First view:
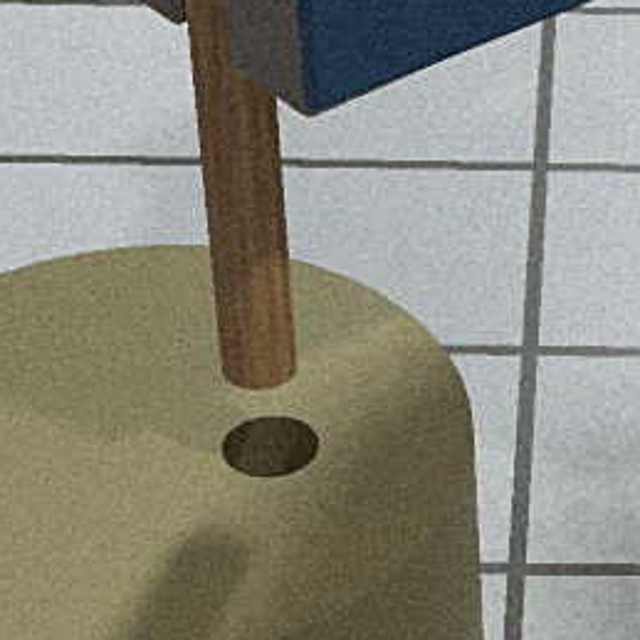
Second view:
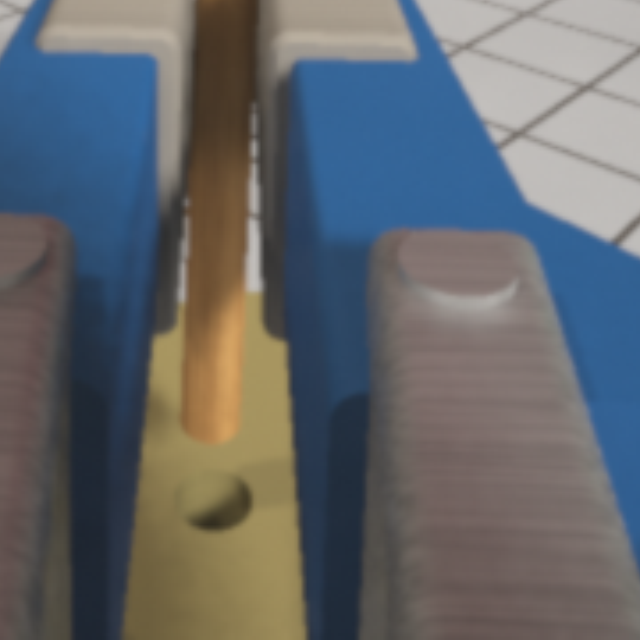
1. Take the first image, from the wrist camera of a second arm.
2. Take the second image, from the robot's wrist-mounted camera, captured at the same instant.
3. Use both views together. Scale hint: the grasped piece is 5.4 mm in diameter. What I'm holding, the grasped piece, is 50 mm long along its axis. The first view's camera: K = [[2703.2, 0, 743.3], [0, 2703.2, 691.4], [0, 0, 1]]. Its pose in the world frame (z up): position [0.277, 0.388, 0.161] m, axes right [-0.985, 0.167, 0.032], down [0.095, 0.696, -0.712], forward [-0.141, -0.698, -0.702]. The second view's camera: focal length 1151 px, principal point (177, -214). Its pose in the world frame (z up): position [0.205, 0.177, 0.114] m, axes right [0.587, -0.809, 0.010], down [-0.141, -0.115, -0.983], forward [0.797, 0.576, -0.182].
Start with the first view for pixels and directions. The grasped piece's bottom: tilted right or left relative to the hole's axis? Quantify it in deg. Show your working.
Bottom at (259, 368)
20 mm back along its center line: (238, 126)
If it were straight, that would be at (232, 132)
The difference has a component of 7.1 px right
At about 14.95 px/mm, that's 7.1 / 14.95 = 0.5 mm
Its top leans asin(0.5 / 20) = 1° that way, so its bottom points left
Final answer: Left, 1°
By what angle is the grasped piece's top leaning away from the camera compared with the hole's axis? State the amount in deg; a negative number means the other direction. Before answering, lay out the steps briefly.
If it were straight, the grasped piece would be seen about 53° from end-on
It's seen about 55° from end-on
Its top leans 55 - 53 = 2° farther from the camera, so its bottom points closer to the camera
Final answer: +2
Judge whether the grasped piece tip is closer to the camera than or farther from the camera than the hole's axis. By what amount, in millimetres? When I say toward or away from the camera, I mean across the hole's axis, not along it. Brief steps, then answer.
The first view: bottom at (259, 368), hole at (270, 446)
The second view: bottom at (210, 420), hole at (213, 499)
Let g be the gap along the axis, d the offset away from the first view's camera, and s the offset to the right in the first view
s ≈ -0.1 mm
In the first view it looks 5.7 mm out along the axis: 0.78 g + 0.63 d = 5.7
In the second view it looks 6.1 mm out along the axis: 0.74 g - 0.35 d - 0.57 s = 6.1
Solving: g = 7.8 mm, d = -0.7 mm
Final answer: Closer, 0.7 mm
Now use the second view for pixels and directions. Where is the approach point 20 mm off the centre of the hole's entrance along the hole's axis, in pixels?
(216, 303)
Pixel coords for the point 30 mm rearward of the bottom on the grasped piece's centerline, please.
(222, 121)
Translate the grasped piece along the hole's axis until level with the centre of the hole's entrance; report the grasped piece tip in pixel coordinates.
(208, 495)
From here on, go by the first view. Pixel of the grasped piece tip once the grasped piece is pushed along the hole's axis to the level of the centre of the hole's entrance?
(269, 451)
